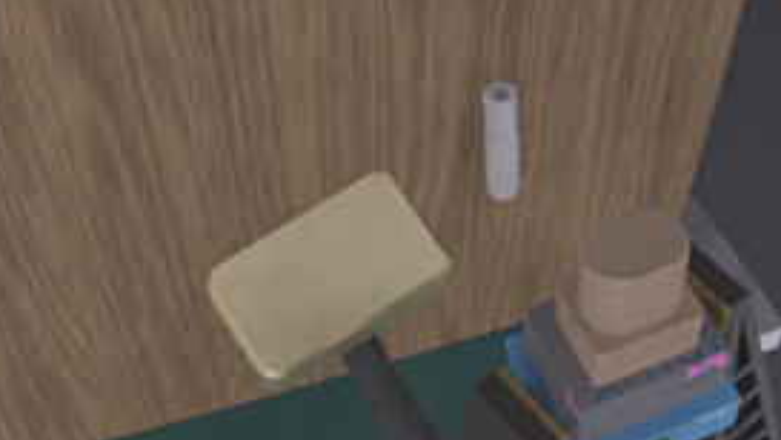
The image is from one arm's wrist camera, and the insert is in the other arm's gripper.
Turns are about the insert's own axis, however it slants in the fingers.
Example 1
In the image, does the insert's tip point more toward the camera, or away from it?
toward

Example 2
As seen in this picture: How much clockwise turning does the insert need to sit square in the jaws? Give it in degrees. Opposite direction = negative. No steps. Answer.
-15
